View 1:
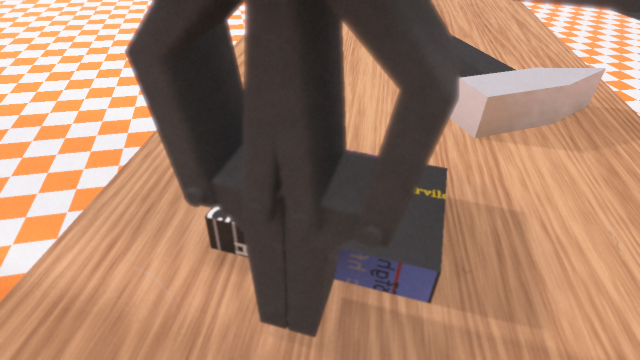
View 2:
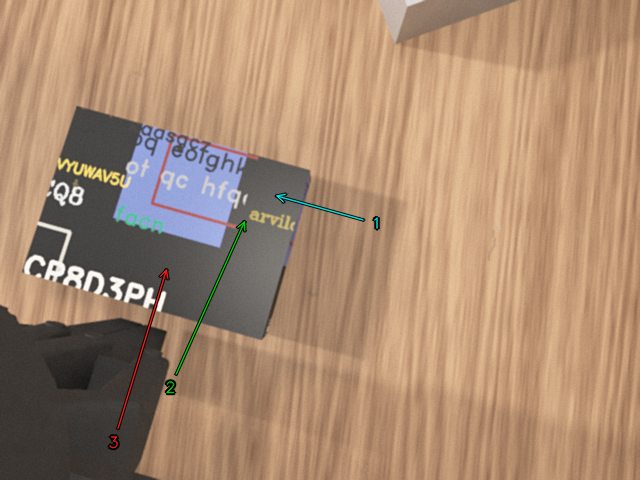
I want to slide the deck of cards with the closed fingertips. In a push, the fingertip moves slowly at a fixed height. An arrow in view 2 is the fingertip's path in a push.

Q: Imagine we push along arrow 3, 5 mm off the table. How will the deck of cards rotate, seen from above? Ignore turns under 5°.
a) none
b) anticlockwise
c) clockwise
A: a
